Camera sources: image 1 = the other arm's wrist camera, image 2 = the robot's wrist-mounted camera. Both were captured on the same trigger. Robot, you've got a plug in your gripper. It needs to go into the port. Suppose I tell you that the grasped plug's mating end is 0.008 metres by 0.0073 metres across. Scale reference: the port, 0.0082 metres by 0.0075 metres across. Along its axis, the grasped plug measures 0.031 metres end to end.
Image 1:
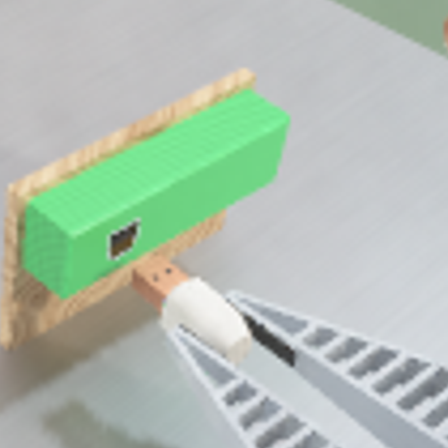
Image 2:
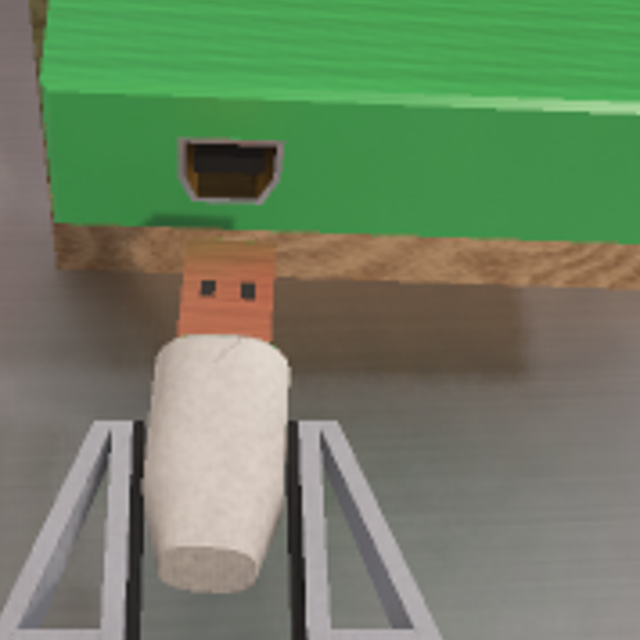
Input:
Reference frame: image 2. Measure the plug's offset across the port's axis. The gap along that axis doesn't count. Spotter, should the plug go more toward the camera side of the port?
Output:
Yes
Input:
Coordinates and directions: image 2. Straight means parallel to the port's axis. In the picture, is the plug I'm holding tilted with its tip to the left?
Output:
No
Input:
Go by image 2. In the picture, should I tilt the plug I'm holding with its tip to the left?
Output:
Yes
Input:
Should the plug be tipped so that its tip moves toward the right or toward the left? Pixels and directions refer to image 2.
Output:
Its tip should move toward the left.
